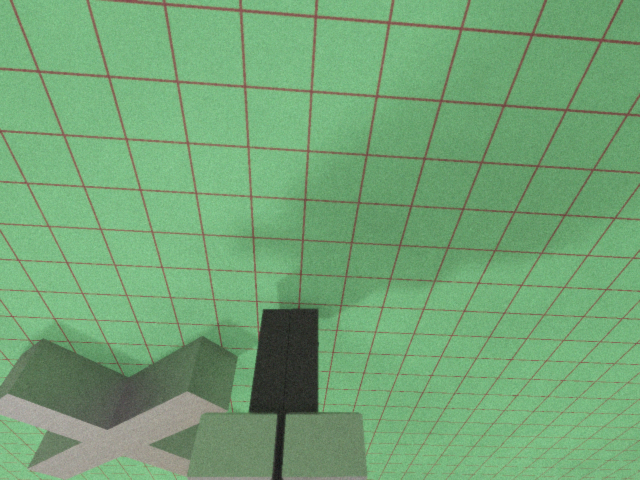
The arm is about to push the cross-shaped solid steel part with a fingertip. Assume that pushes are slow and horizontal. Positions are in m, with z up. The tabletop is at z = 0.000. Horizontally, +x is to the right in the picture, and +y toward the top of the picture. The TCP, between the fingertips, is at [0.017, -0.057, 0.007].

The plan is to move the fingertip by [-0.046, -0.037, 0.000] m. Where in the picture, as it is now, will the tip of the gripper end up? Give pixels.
[181, 381]

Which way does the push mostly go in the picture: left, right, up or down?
left

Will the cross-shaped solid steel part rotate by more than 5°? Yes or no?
No

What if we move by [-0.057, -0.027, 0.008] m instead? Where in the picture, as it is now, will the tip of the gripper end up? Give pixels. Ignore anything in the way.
[140, 388]
